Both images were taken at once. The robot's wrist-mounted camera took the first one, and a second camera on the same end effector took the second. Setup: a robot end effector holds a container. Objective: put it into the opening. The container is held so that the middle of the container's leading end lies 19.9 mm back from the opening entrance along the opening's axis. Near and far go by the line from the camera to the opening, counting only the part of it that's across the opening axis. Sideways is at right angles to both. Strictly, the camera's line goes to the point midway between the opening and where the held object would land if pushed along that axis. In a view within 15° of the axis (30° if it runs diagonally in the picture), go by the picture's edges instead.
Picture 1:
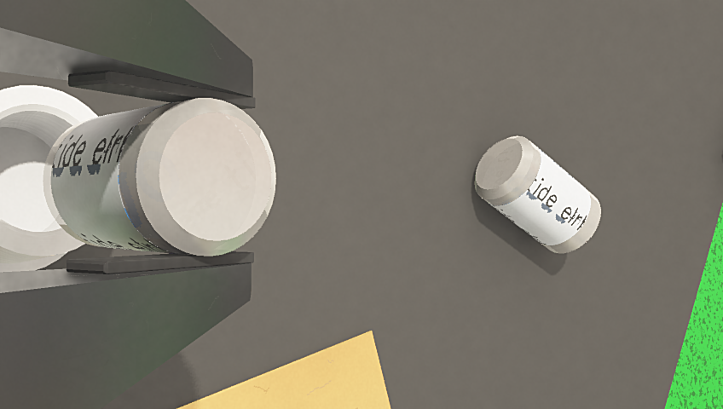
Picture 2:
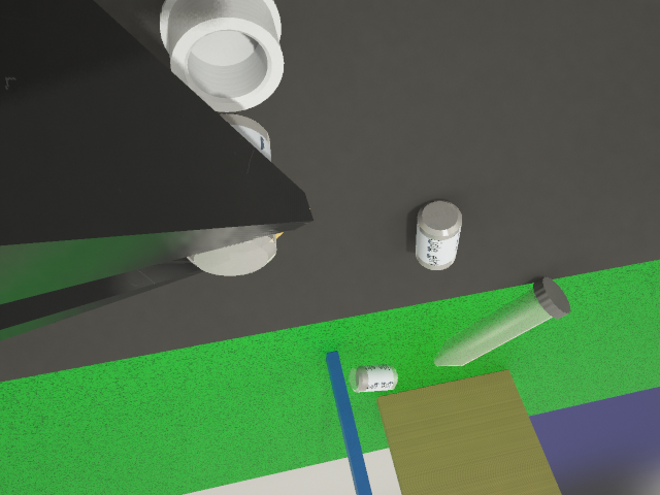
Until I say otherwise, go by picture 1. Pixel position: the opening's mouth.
(40,170)
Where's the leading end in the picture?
(102,182)
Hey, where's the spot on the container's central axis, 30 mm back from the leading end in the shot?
(197,177)
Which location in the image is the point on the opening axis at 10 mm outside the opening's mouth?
(62,160)
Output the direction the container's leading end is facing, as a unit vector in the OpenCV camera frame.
[-0.63, 0.00, 0.77]
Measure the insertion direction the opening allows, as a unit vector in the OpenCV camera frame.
[-0.64, 0.13, 0.76]
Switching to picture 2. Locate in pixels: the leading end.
(229,136)
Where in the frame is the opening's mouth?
(228,68)
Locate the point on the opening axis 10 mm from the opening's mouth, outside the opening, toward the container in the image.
(233,93)
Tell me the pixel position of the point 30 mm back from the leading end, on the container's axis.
(231,238)
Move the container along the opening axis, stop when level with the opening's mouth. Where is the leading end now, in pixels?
(221,84)
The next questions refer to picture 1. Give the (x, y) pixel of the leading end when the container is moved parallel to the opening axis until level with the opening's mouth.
(54,199)
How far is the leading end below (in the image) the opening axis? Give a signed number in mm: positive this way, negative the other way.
5.5
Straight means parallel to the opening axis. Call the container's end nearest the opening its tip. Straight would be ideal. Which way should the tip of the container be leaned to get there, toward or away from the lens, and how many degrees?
Toward the lens, 3°
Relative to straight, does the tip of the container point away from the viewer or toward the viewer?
away
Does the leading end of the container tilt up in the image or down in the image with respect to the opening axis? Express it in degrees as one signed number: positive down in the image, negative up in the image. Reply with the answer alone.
-7
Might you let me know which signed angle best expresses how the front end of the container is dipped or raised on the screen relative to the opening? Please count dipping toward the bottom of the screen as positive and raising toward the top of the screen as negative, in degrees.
-7°
